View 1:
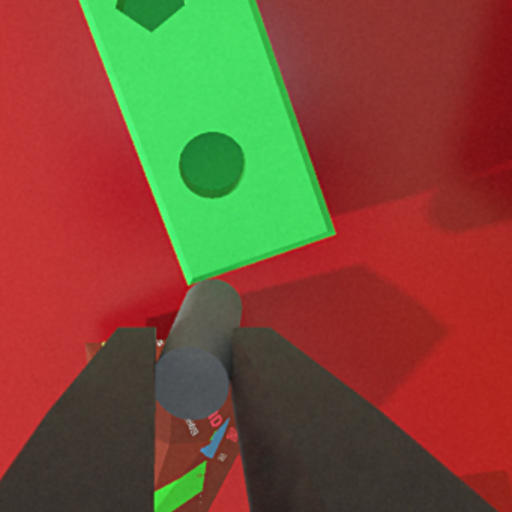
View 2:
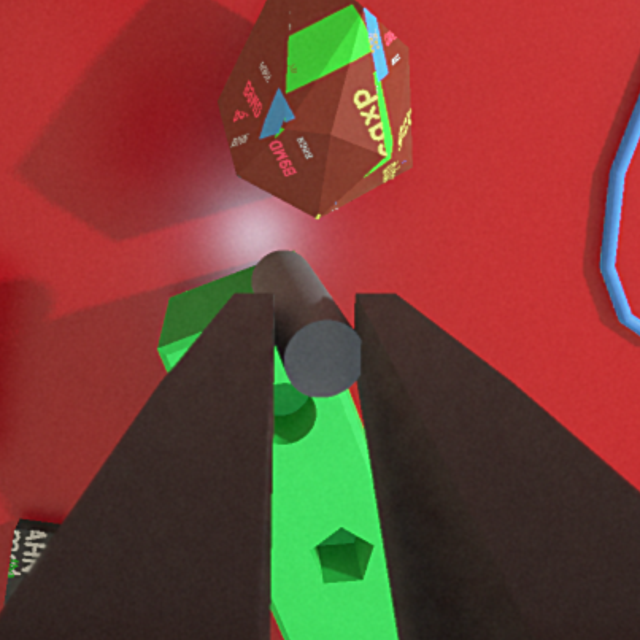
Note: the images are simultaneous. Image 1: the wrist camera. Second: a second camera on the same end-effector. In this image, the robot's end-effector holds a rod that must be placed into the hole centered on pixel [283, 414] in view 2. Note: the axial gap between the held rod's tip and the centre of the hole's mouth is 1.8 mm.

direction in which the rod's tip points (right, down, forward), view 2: [-0.15, -0.18, 0.97]
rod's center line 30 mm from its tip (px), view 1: (196, 361)
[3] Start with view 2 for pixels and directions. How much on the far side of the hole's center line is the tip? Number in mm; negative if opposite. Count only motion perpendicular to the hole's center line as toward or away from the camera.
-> -28.0
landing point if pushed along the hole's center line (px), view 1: (212, 304)
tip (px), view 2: (282, 279)
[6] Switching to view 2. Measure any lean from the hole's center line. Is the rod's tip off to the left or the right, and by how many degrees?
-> The left, 5°
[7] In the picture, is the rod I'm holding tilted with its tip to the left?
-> Yes
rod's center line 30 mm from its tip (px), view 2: (312, 336)
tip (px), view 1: (212, 307)
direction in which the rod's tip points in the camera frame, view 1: [0.15, -0.20, 0.97]
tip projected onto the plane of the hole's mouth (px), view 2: (281, 276)
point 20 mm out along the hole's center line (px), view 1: (212, 178)
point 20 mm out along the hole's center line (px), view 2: (291, 466)
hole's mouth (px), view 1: (212, 165)
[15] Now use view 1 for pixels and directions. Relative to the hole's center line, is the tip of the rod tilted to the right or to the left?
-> right
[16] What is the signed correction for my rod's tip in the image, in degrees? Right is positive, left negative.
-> -5°
